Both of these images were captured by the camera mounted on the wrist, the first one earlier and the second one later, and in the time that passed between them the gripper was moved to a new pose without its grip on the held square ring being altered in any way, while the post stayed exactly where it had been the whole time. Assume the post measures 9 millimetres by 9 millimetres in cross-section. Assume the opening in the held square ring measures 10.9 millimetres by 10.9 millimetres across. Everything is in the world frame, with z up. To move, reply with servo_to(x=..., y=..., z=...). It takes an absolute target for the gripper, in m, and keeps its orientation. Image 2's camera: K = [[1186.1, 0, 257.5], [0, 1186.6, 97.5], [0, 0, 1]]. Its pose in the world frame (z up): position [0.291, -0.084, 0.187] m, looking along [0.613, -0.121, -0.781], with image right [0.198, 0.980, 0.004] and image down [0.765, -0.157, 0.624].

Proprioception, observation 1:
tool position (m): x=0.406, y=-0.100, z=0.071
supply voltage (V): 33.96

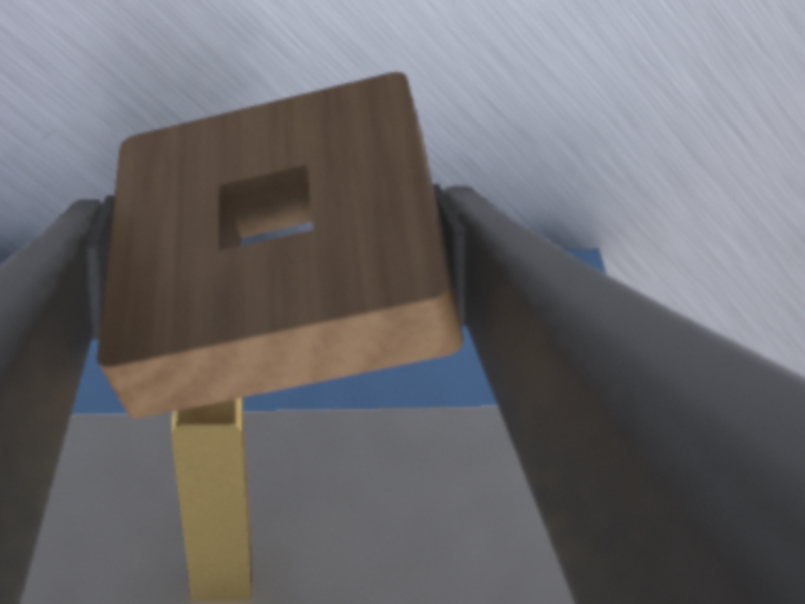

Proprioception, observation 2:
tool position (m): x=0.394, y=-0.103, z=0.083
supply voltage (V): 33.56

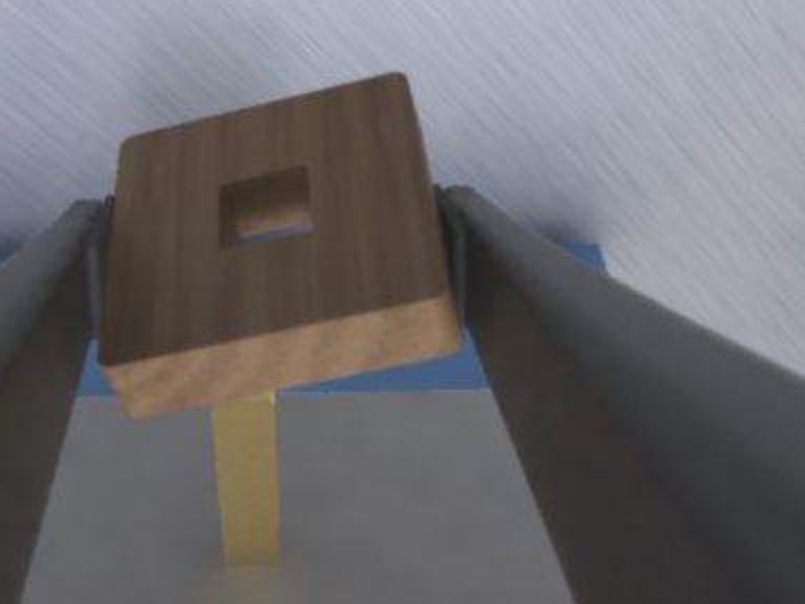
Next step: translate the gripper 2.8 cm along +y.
servo_to(x=0.394, y=-0.075, z=0.083)
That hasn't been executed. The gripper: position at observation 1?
x=0.406, y=-0.100, z=0.071
